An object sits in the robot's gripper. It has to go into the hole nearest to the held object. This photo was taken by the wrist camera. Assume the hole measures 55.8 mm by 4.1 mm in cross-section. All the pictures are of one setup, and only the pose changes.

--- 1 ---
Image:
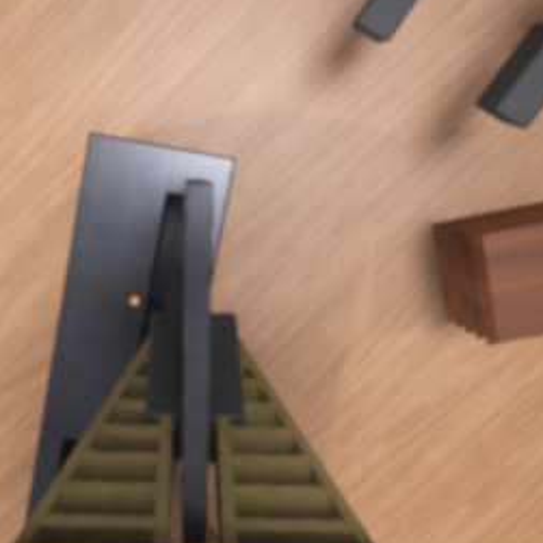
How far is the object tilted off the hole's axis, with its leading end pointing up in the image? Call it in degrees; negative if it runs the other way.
0.0
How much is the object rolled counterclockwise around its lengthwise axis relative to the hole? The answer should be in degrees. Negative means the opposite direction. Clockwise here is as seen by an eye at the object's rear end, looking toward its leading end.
+9.8
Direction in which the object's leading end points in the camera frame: [0.02, -0.12, 0.99]

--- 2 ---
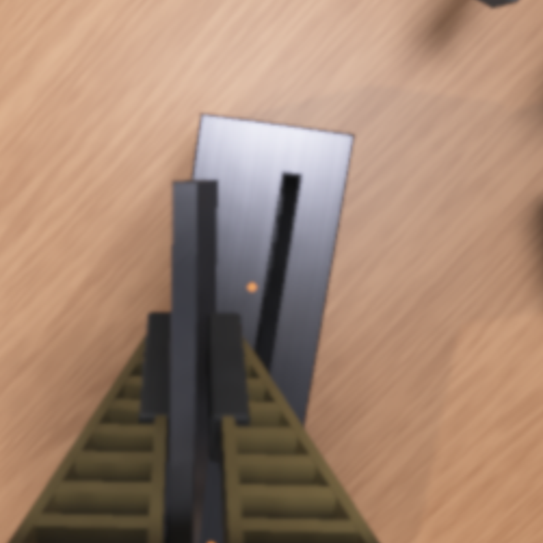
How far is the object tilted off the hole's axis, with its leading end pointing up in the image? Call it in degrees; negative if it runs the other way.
-0.1
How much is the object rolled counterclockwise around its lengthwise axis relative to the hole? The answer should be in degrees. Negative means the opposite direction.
+7.4
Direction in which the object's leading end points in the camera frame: [0.10, -0.11, 0.99]

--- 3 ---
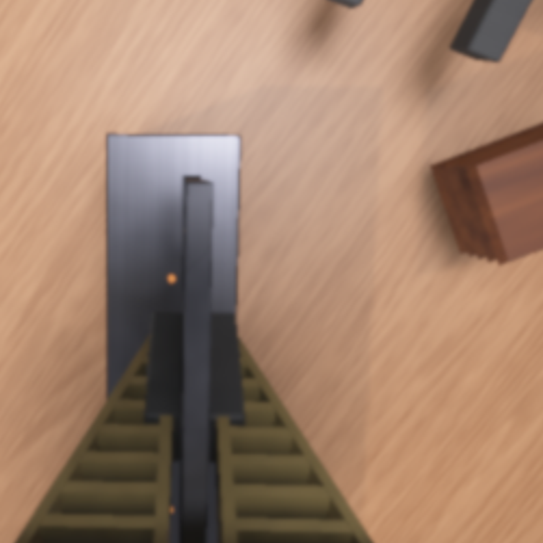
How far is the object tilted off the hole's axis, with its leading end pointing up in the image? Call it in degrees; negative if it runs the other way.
0.0
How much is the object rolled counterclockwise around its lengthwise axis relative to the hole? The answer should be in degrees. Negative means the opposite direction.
0.0
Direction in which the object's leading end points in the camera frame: [0.02, -0.12, 0.99]

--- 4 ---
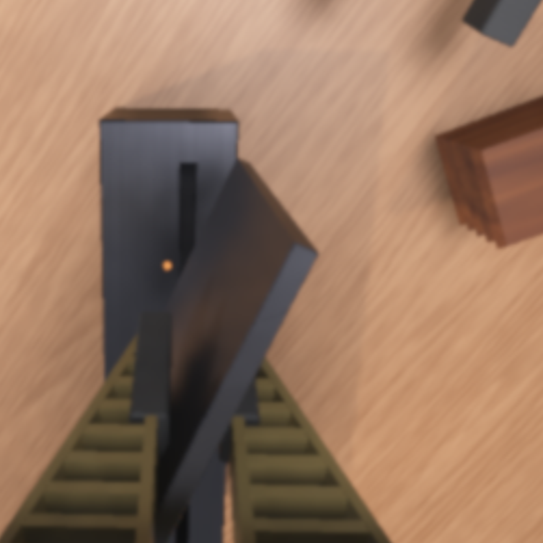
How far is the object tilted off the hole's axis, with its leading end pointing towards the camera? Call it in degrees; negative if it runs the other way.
-1.0
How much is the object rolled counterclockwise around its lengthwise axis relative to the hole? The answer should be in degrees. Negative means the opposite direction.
-23.6
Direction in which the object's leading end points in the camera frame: [0.01, -0.26, 0.96]

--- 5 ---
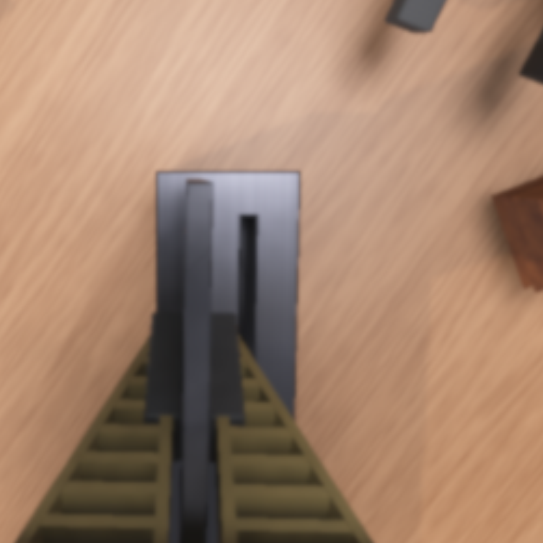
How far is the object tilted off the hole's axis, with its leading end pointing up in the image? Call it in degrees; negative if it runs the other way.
0.0
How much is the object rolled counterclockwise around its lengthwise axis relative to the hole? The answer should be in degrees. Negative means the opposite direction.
-0.6
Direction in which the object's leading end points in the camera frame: [0.02, -0.12, 0.99]

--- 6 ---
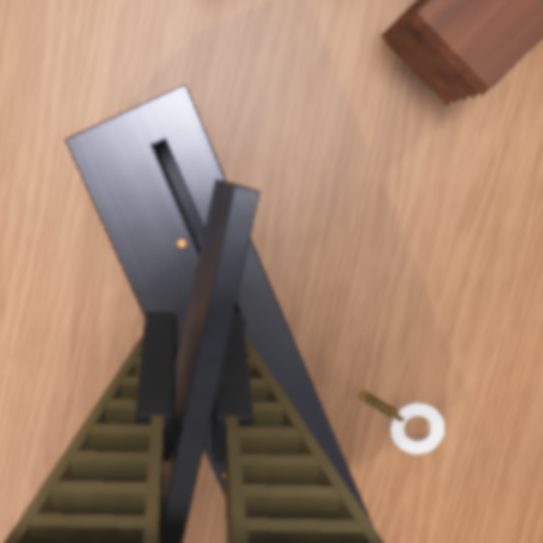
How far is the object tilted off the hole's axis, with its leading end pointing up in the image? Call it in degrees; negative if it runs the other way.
0.0
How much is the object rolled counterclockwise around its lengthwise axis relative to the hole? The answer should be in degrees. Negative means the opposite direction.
-35.1
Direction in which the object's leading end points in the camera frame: [0.03, -0.12, 0.99]

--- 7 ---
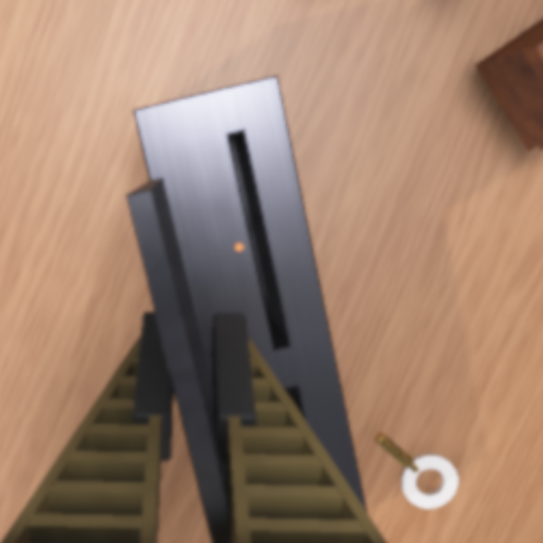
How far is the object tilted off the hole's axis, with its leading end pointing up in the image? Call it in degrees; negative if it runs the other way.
0.0
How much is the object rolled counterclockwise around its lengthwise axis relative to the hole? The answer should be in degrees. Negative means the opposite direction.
+0.3
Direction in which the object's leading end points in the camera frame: [0.01, -0.13, 0.99]

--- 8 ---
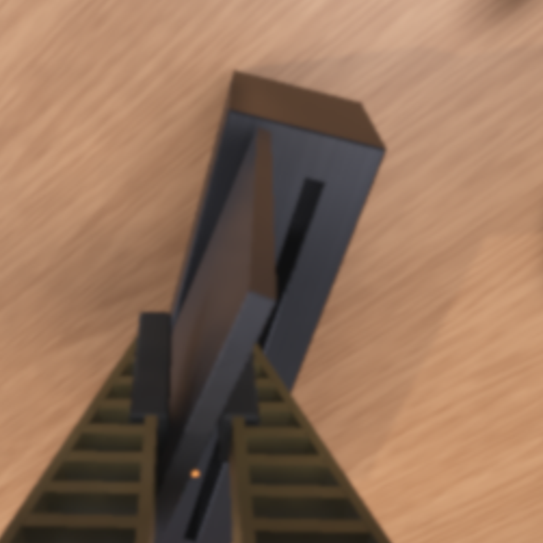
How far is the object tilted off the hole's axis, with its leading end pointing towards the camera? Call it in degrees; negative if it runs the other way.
-2.8
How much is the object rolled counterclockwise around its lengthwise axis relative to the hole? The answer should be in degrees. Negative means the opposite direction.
-6.2
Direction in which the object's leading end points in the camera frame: [0.12, -0.40, 0.91]
